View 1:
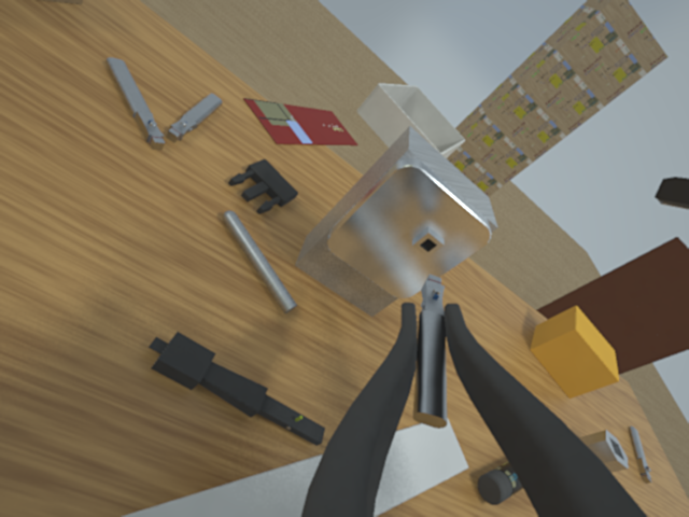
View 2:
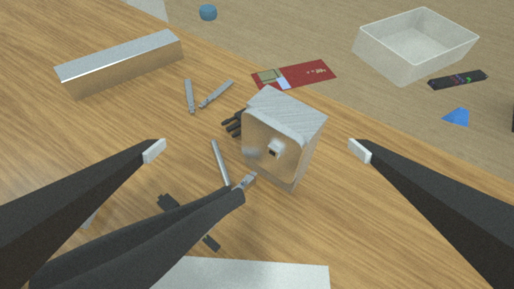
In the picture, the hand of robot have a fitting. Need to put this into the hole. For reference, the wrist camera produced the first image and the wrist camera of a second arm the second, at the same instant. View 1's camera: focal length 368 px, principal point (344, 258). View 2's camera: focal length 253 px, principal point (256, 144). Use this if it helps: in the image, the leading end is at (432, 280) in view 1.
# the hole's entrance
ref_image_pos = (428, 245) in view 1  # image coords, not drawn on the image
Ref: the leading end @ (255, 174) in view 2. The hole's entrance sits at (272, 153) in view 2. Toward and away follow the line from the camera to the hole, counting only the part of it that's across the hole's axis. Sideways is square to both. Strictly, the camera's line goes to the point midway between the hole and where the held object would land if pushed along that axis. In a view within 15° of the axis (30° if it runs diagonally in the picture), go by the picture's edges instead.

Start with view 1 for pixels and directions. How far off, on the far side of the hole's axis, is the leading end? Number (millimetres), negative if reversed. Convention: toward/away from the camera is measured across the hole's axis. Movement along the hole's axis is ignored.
0.7
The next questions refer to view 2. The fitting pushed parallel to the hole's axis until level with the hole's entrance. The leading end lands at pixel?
(273, 153)
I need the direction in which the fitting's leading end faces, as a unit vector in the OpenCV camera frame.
[0.64, -0.61, 0.47]
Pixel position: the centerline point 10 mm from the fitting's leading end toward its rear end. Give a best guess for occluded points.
(247, 182)
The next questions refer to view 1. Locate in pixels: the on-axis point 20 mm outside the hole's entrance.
(429, 272)
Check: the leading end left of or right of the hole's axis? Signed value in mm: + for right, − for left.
1.3
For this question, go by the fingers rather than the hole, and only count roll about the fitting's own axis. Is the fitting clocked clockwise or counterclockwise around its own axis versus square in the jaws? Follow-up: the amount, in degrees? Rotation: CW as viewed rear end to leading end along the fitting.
Unclear from this view: somewhere between 44.0 deg clockwise and 16.0 deg clockwise. I'd look again from closer, or from another side.
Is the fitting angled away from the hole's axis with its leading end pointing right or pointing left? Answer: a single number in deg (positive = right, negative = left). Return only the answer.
2.5
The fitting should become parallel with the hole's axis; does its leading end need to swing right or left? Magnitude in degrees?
left, 2.5 deg
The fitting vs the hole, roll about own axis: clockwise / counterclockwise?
counterclockwise
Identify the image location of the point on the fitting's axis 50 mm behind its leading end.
(430, 377)
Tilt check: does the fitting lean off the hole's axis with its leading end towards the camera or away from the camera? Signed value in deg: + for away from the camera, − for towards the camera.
2.3
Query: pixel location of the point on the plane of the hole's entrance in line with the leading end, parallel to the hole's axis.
(431, 246)
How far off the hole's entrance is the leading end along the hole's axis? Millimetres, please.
24.8 mm
